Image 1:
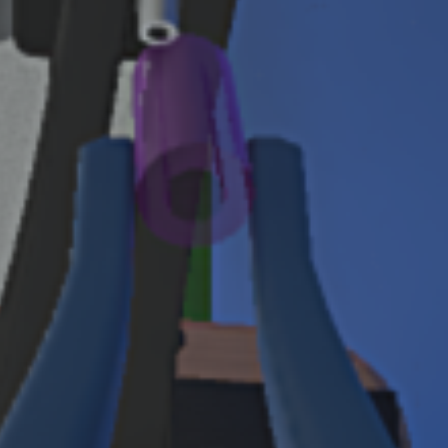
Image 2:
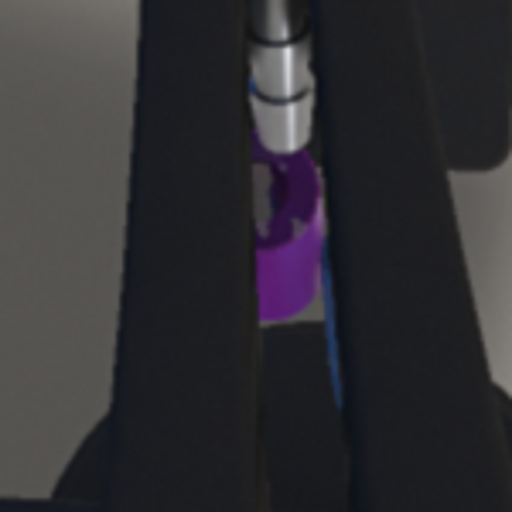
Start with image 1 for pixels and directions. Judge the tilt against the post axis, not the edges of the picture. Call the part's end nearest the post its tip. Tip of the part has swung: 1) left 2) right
1
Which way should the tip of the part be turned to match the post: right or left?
Right
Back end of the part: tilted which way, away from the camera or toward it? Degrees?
Toward the camera, 29°
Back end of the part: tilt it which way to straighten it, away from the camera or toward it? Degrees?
Away from the camera, 29°
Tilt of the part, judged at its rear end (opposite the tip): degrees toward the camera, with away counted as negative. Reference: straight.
29°
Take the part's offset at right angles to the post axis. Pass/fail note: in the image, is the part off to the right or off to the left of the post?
Off to the right
